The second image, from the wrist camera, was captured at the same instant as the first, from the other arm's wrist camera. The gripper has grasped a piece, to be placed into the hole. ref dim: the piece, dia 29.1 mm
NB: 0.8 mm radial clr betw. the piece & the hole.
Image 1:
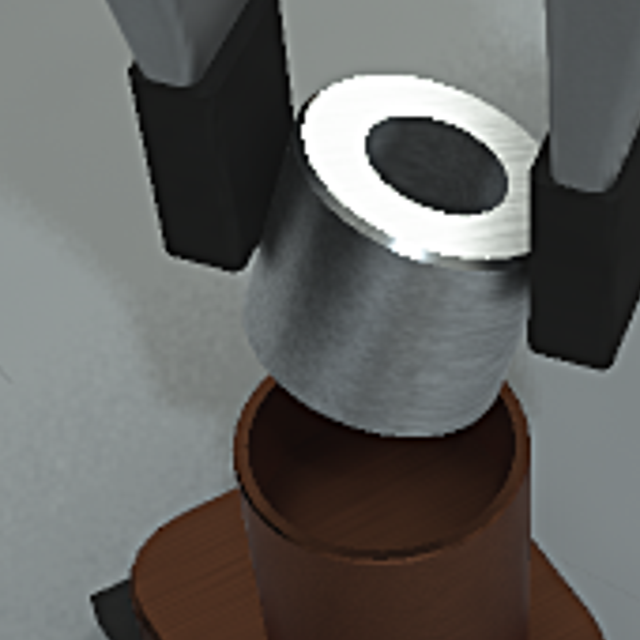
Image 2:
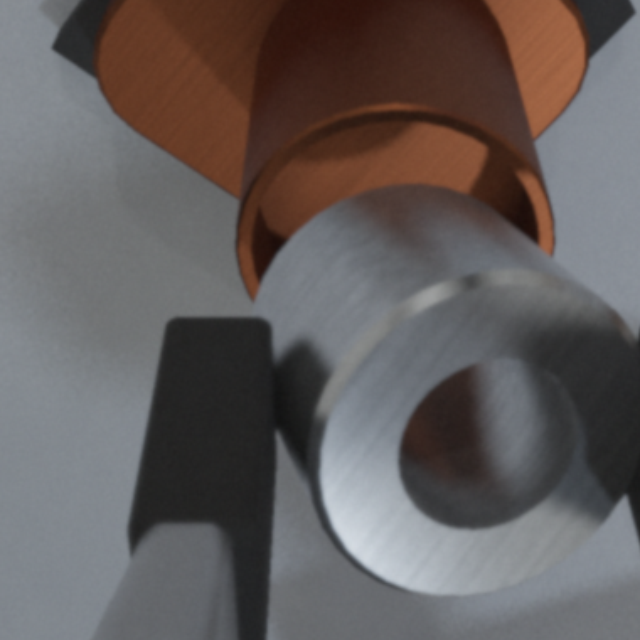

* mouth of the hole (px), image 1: (382, 442)
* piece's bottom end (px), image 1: (374, 338)
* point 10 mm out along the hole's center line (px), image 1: (376, 384)
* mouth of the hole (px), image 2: (395, 250)
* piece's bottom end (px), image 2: (398, 329)
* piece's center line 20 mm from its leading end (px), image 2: (472, 425)
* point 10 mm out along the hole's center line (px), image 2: (399, 305)
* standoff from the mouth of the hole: 15.8 mm
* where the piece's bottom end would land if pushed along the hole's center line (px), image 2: (392, 239)
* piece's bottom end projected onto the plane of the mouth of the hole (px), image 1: (383, 432)
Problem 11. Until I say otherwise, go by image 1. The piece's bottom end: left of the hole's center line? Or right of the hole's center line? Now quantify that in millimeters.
right, 0.2 mm
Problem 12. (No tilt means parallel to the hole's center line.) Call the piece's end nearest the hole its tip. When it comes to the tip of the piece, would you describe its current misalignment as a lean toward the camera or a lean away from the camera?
Toward
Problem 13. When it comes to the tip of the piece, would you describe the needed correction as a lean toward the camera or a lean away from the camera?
Away
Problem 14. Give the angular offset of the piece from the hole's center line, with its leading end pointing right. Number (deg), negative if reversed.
-19.1
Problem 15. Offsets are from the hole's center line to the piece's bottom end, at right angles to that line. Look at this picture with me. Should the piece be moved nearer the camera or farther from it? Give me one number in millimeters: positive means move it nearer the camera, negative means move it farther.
+1.4 mm
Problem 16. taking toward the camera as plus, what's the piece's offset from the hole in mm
-1.4 mm
